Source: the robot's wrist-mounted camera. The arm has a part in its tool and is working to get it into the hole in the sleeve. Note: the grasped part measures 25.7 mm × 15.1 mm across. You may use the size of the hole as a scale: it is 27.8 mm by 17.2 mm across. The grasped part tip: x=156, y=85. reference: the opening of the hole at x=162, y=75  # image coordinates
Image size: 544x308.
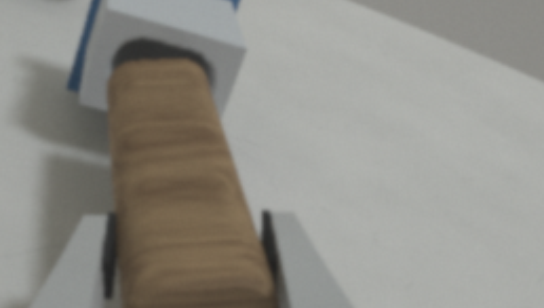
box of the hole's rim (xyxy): [110, 39, 213, 111]
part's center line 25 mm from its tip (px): x=164, y=128
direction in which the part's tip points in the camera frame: [-0.13, -0.52, 0.85]
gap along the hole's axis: 8 mm
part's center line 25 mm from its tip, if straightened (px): x=159, y=126
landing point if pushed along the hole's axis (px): x=155, y=74
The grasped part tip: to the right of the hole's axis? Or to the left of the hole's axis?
left
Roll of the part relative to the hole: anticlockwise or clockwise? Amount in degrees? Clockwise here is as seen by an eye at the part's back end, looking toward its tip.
19° anticlockwise
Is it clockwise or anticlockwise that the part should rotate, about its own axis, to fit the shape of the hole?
clockwise
